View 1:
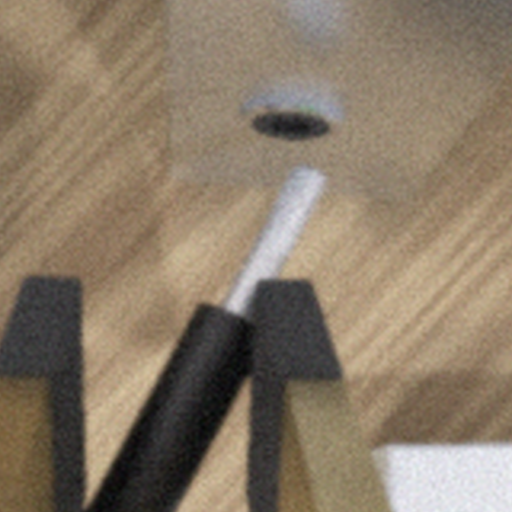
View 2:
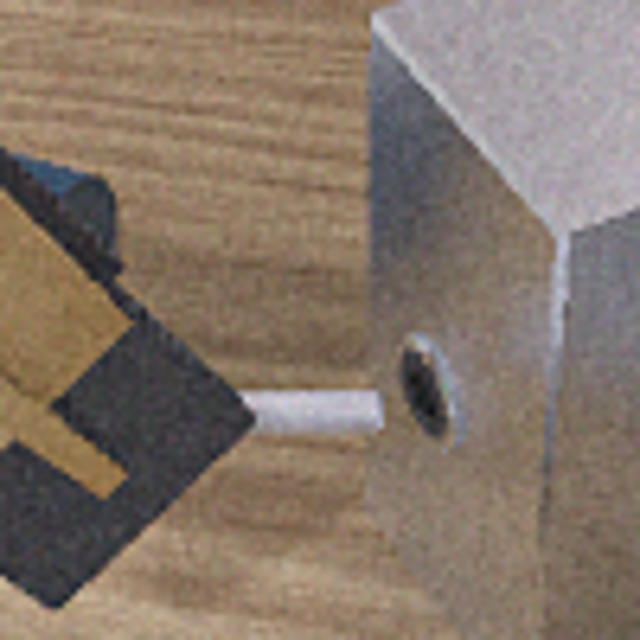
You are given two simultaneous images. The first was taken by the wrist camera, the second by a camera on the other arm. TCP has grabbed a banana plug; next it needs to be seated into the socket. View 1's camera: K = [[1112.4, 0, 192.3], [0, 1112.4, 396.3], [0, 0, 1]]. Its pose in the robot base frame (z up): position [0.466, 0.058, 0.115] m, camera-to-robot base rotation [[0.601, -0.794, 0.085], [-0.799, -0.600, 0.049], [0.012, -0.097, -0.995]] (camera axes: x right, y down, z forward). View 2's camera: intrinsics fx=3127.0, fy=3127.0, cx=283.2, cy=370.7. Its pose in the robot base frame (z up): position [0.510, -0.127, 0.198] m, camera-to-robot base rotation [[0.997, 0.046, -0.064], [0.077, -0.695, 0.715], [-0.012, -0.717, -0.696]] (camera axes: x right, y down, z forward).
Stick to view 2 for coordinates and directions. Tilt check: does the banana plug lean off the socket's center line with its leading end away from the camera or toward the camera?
toward

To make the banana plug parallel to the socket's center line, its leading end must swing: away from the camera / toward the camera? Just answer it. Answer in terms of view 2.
away

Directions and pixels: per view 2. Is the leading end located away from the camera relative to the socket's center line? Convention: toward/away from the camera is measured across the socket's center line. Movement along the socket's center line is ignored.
no

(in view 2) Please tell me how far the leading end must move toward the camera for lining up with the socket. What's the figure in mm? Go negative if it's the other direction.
-3.5

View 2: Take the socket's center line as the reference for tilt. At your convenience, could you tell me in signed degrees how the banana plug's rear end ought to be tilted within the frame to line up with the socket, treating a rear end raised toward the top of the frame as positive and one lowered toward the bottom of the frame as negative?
-20°

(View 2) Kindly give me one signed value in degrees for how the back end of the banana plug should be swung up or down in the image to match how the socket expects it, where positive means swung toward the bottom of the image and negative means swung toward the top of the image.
+20°
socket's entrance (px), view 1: (290, 126)
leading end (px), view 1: (312, 173)
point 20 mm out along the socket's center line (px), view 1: (275, 312)
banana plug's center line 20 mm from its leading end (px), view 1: (222, 339)
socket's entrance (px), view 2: (423, 394)
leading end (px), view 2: (381, 411)
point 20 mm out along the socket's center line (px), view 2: (224, 469)
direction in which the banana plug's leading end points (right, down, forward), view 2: [0.99, -0.01, 0.10]
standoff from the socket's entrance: 5.6 mm
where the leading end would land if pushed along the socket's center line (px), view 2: (436, 390)
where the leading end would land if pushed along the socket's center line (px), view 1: (316, 120)

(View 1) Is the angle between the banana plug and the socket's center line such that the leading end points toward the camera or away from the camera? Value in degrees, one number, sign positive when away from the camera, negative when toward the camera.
6
